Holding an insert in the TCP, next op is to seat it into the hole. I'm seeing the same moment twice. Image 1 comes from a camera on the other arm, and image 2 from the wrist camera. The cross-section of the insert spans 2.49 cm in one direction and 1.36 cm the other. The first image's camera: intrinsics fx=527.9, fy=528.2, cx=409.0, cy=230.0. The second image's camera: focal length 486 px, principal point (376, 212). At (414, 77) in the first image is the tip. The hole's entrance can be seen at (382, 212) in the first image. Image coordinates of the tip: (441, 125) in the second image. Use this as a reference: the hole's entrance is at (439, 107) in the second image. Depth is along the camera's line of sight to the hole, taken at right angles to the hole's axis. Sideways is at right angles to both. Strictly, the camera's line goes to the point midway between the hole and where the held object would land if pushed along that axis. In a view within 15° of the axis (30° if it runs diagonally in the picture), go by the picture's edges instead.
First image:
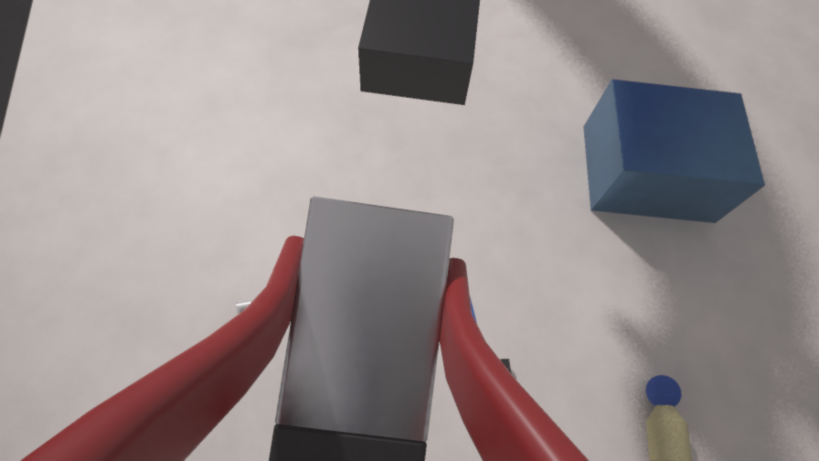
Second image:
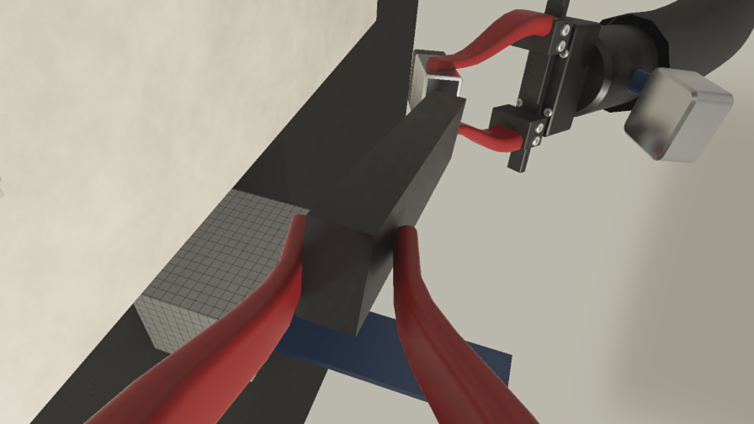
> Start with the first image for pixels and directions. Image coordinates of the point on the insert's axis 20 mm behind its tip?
(424, 16)
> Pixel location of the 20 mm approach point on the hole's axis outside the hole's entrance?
(395, 121)
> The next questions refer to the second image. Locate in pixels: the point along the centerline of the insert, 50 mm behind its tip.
(410, 169)
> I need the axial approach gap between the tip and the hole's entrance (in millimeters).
31.9 mm
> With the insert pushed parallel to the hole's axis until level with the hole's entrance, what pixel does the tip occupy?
(431, 100)
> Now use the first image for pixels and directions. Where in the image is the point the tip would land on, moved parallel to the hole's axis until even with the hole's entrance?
(394, 217)
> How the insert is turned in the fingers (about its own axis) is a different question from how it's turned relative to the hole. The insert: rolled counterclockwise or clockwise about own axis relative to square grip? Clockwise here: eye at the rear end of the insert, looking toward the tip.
Clockwise
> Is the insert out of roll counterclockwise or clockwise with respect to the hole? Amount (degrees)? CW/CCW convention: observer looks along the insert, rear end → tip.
Clockwise, 4.3°
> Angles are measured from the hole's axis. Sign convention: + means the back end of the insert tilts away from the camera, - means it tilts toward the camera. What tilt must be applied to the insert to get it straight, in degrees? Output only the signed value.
-19.6
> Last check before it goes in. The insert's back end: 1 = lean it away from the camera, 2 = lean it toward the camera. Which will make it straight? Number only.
2
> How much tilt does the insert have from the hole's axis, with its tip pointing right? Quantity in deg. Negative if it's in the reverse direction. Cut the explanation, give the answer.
-1.8
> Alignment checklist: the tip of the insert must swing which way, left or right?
right
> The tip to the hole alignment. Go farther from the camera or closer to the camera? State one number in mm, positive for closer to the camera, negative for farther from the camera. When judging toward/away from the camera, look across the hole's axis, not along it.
+3.9
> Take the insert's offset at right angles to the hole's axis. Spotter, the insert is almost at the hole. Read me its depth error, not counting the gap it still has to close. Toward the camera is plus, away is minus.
-3.9 mm
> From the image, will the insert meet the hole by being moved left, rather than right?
Yes
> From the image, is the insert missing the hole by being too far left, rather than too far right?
No
